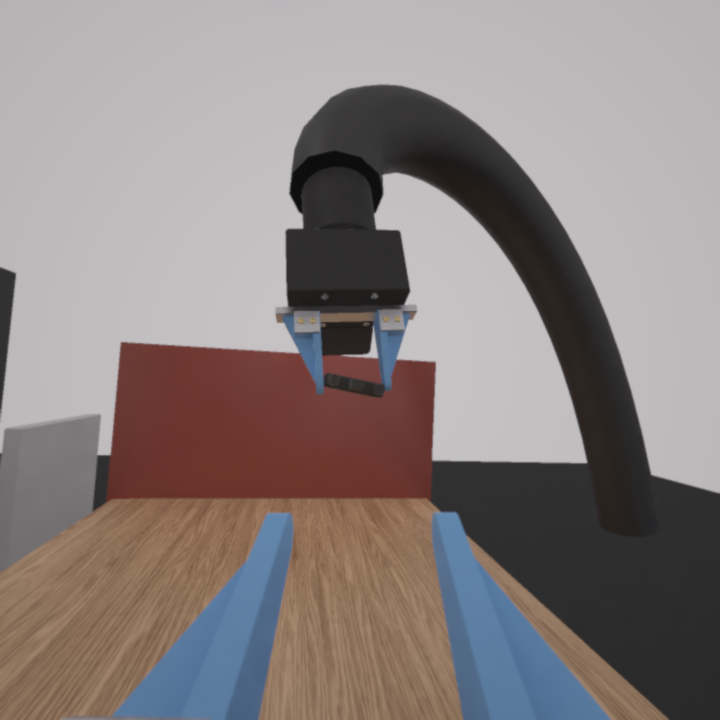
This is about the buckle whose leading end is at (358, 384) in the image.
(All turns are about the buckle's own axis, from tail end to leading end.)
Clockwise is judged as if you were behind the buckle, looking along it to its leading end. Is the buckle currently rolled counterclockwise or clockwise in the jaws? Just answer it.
Counterclockwise
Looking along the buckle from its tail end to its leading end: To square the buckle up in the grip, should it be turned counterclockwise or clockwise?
Clockwise
